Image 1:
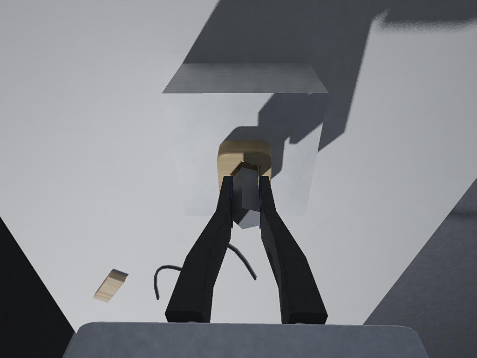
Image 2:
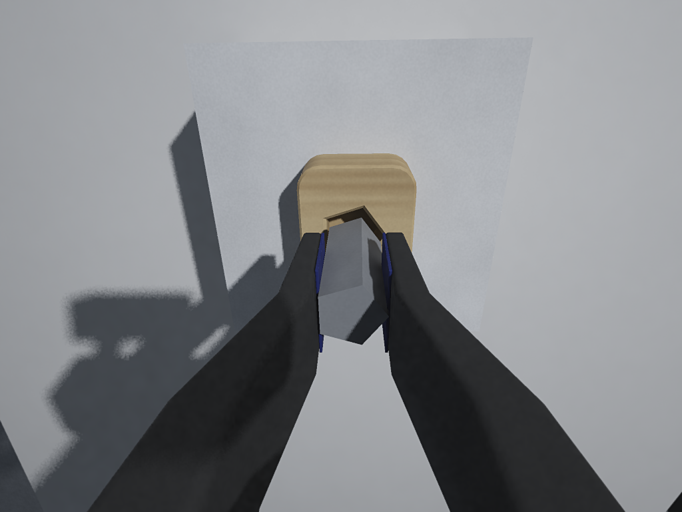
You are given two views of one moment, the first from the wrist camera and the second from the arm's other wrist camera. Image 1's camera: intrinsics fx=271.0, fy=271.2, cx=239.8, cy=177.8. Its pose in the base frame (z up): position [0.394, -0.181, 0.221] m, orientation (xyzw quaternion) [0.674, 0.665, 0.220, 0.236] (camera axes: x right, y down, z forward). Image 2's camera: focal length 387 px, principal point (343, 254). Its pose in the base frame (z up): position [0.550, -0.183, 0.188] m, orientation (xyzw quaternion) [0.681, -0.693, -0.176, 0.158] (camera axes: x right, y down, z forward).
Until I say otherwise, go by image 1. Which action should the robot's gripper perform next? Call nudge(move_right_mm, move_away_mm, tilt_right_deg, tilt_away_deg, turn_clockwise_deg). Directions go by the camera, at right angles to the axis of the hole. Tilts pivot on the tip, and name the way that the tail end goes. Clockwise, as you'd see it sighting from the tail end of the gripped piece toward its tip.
nudge(0.0, 0.0, -1, 0, 0)
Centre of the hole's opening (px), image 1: (246, 174)
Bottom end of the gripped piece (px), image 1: (246, 177)
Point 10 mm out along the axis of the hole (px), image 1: (246, 183)
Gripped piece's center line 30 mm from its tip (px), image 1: (247, 210)
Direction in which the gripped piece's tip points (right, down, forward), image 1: [0.00, -0.60, 0.80]
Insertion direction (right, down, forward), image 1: [0.02, -0.61, 0.79]
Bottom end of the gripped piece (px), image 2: (352, 242)
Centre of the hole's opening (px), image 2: (352, 237)
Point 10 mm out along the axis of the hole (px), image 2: (352, 252)
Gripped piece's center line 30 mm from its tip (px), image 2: (350, 298)
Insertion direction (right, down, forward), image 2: [0.02, -0.46, 0.89]
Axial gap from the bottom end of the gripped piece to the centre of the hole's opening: 3 mm
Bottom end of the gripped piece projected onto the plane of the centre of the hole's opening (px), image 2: (352, 237)
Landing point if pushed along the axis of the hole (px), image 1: (246, 174)
